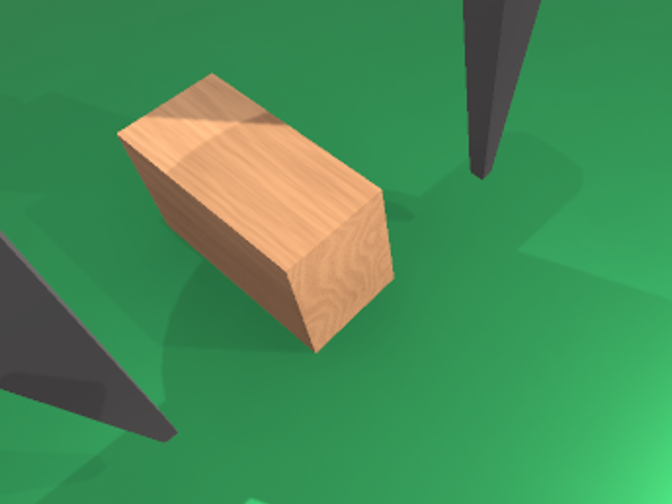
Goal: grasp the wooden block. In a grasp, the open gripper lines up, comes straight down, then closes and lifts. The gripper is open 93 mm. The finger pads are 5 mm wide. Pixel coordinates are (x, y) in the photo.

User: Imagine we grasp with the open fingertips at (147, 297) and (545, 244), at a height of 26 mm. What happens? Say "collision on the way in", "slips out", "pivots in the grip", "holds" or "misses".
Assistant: slips out
